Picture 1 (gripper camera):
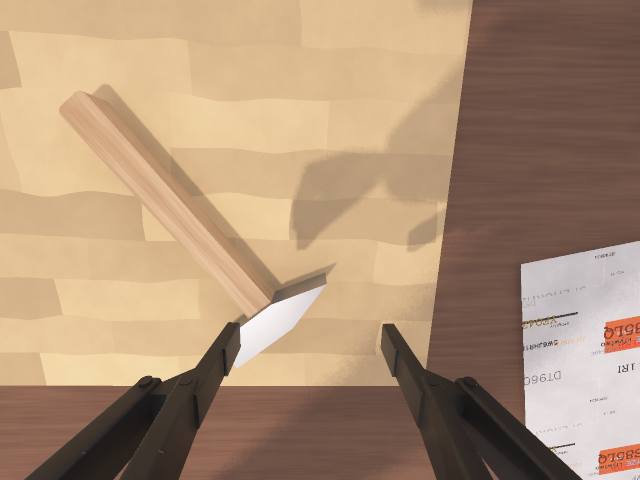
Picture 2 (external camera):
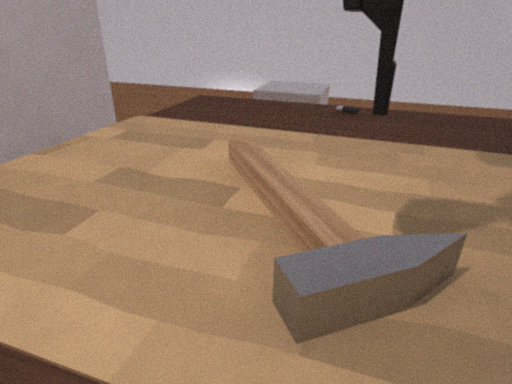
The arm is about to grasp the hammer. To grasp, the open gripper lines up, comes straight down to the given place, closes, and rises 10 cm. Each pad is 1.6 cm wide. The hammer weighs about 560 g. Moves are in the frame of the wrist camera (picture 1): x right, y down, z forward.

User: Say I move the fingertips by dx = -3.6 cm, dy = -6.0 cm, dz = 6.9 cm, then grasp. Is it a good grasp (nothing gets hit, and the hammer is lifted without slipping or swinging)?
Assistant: No.

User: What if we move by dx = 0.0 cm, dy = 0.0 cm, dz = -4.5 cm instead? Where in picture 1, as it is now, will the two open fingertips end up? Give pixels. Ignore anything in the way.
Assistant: (204, 377) and (408, 377)

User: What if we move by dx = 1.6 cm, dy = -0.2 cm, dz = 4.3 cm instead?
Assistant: (280, 310) and (389, 311)

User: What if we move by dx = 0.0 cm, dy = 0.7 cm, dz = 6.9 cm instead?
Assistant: (266, 312) and (361, 313)

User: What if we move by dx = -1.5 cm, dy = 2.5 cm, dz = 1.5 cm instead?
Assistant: (223, 366) and (351, 366)
